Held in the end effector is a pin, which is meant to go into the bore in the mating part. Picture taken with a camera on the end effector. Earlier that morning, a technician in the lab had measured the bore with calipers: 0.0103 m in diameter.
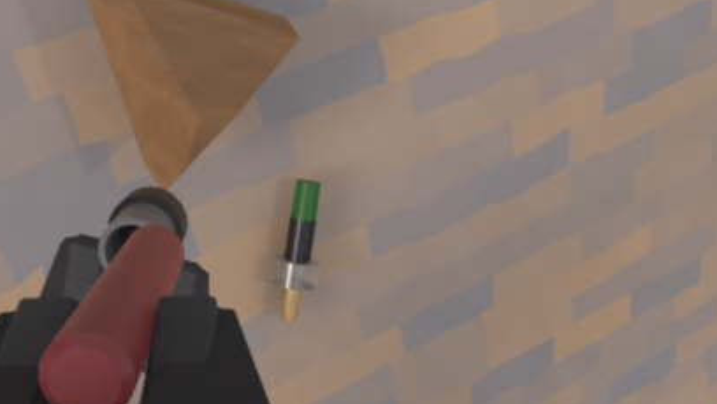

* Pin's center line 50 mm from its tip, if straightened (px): [99, 355]
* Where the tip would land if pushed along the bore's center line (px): [171, 223]
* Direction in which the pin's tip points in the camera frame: [-0.05, -0.36, 0.93]
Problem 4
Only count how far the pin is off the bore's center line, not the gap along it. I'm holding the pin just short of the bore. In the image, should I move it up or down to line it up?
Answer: down
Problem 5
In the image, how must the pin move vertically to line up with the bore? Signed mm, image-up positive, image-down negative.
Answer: -5.2 mm
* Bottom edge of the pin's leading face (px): [157, 273]
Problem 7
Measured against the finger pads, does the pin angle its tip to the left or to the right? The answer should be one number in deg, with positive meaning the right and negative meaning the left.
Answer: 0
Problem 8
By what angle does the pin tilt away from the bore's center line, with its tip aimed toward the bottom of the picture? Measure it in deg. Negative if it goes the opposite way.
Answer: 0
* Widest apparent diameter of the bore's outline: 56 px
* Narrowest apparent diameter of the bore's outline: 52 px
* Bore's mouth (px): [132, 252]
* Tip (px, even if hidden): [156, 251]
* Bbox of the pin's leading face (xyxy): [134, 230, 177, 273]
